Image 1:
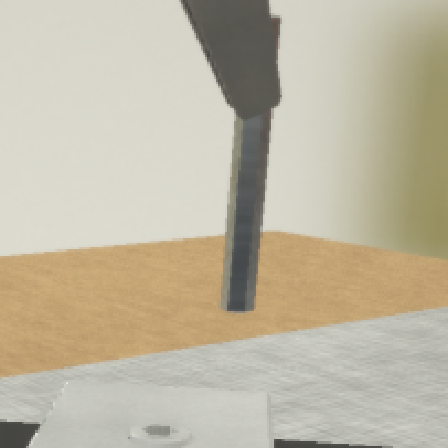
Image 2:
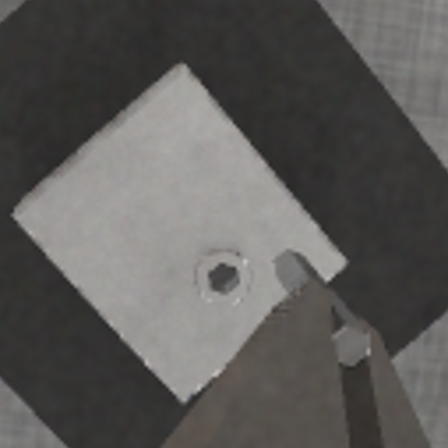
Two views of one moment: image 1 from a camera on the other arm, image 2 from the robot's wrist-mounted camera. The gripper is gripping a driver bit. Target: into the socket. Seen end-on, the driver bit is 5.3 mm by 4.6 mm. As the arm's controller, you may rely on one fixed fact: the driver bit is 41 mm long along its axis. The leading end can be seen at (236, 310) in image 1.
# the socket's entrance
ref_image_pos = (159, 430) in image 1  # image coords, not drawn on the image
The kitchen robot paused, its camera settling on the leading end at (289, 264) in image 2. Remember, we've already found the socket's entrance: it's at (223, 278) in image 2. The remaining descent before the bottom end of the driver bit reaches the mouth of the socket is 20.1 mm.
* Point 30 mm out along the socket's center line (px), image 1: (171, 242)
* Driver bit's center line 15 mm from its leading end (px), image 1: (245, 209)
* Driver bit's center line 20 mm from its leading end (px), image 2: (314, 299)
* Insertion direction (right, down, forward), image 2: [-0.20, -0.17, 0.96]
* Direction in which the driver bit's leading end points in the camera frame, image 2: [-0.20, -0.17, 0.96]
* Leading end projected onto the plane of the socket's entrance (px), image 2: (270, 238)
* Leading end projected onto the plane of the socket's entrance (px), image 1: (225, 434)
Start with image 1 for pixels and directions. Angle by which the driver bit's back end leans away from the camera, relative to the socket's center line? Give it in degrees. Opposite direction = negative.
0
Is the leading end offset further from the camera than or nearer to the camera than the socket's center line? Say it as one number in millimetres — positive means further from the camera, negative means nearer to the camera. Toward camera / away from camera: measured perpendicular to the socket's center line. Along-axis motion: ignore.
-0.2
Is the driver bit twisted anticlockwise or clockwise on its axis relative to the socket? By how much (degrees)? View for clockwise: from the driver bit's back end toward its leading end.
Can't tell exactly from this view: probably between 19 degrees clockwise and 9 degrees anticlockwise. A closer look or another angle would help.
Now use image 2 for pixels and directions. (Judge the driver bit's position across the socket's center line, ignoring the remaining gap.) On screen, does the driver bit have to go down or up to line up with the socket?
Down
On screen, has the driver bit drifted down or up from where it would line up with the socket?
Up
